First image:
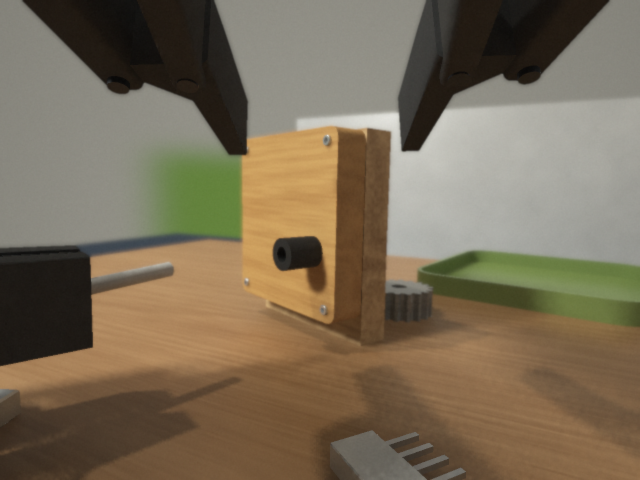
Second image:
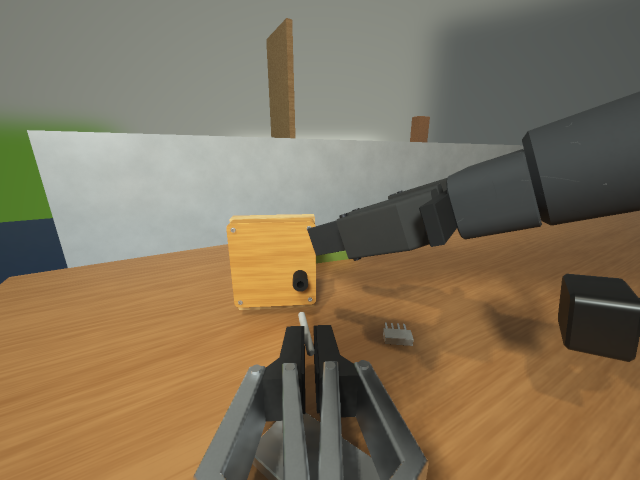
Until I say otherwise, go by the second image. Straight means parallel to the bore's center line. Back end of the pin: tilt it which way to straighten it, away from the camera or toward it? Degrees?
Toward the camera, 5°
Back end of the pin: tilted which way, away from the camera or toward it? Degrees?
Away from the camera, 5°
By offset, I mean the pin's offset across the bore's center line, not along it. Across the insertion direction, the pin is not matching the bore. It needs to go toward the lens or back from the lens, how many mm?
Toward the lens, 1.0 mm.
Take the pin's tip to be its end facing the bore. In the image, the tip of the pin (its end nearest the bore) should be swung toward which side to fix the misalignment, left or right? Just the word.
right
